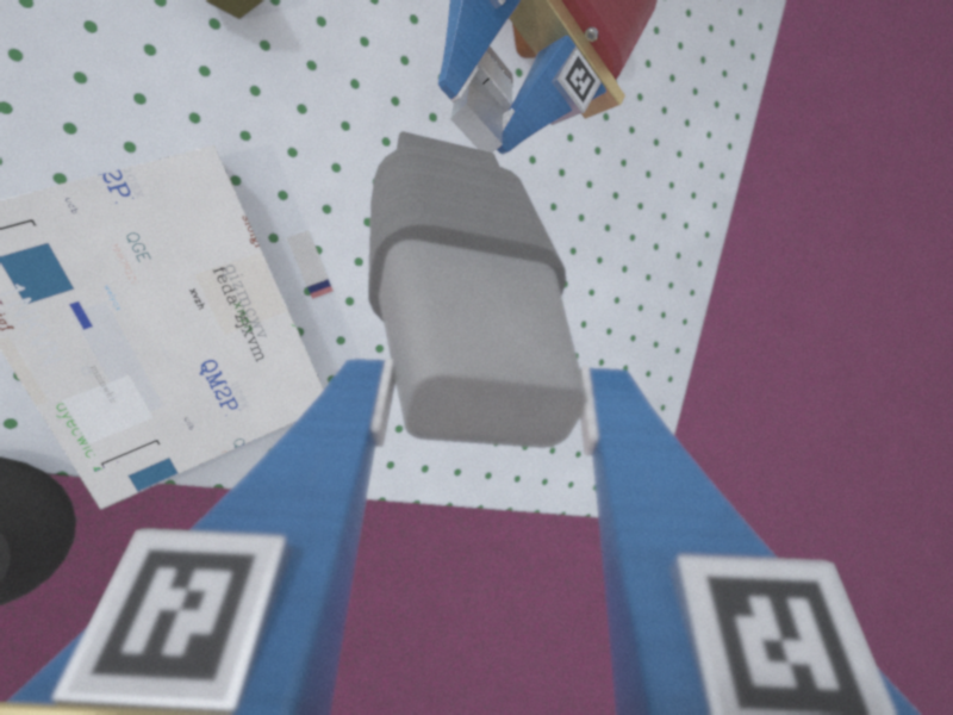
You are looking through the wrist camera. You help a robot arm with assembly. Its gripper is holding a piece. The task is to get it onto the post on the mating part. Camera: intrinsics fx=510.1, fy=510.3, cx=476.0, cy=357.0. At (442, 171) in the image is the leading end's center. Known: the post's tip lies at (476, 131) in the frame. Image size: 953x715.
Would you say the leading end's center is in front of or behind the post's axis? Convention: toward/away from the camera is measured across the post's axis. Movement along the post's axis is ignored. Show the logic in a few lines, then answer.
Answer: Leading end at (442, 171), post at (476, 131)
Gap along the axis ≈ 32.9 mm
Pushed straight on, it lands at (451, 121)
Its miss has a component of 5.9 px toward the viewer
Scale that way ≈ 2.98 px/mm
Offset = 5.9 / 2.98 = 2.0 mm
Answer: In front
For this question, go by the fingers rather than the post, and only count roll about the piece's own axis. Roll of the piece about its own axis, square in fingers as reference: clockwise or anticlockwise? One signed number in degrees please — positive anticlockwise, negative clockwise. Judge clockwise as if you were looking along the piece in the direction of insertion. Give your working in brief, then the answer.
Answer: Across its leading end, its midline runs from (394, 160) to (487, 181)
Square in the fingers, that would run from (393, 173) to (489, 169)
So it's rolled about 15° clockwise
Answer: -15
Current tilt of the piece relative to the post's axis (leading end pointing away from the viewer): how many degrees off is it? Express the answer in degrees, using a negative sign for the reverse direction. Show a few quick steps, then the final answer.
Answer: Leading end at (442, 171)
50 mm back along its center line: (462, 261)
If it were straight, that would be at (421, 284)
The difference has a component of 25.1 px toward the viewer
At about 3.53 px/mm, that's 25.1 / 3.53 = 7.1 mm
Its tail end leans asin(7.1 / 50) = 8° that way, so its leading end points away from the viewer
Answer: +8
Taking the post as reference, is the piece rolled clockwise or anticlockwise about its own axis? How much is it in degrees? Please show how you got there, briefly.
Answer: Across its leading end, its midline runs from (394, 160) to (487, 181)
Matched to the post, that would run from (405, 136) to (474, 202)
So it's rolled about 31° anticlockwise
Answer: 31 degrees anticlockwise
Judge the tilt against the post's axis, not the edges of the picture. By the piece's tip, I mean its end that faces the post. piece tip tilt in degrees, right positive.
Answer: -9
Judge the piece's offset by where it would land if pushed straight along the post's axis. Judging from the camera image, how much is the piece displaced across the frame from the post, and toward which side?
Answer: 8.9 mm toward the left
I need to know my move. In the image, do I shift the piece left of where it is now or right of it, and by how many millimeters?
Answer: Right of it, 8.9 mm
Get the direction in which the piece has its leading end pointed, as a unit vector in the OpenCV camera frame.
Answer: [-0.14, -0.66, 0.74]
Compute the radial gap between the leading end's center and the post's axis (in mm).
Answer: 9.1
